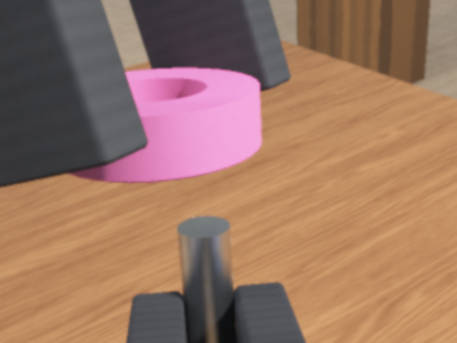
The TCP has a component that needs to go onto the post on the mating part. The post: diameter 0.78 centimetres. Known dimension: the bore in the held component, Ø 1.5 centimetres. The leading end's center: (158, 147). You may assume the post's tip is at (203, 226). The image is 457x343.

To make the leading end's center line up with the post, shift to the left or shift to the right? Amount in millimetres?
5.6 mm right
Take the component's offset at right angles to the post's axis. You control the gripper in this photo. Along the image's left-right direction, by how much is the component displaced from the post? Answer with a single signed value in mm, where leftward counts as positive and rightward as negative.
+5.6 mm
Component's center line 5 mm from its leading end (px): (154, 112)
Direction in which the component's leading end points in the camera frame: [0.05, 0.94, 0.33]
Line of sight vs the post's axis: 66 deg
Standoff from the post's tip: 12.5 mm
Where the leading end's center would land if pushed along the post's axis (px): (165, 228)
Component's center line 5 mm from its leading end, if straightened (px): (154, 112)
